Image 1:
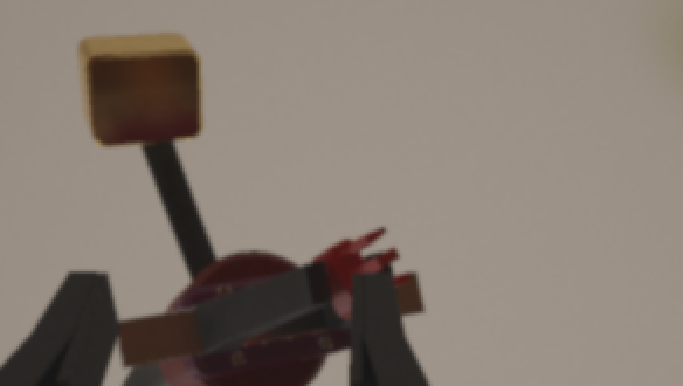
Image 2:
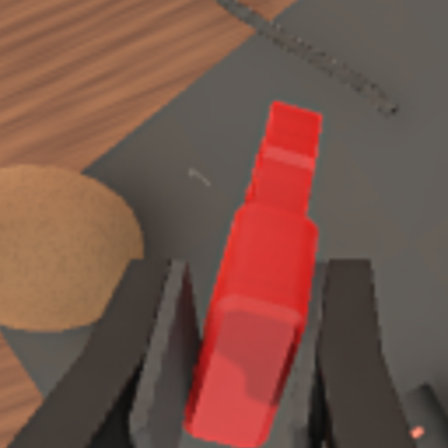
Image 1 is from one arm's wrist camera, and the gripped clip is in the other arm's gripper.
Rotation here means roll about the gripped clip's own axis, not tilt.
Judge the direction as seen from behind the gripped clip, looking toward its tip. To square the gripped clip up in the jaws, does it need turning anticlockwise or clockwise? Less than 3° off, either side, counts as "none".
anticlockwise
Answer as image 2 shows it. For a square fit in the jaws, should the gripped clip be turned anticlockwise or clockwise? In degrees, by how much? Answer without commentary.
anticlockwise, 19°
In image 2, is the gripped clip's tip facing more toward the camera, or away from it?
away
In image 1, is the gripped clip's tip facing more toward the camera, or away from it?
toward
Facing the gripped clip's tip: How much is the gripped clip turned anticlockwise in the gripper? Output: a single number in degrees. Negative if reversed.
19
